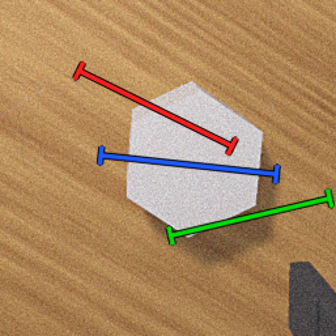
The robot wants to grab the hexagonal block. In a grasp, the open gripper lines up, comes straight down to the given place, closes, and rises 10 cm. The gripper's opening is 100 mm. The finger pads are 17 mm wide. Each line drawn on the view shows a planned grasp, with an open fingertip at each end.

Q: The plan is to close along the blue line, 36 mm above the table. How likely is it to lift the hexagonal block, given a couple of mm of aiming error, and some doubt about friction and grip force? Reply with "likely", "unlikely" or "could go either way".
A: likely
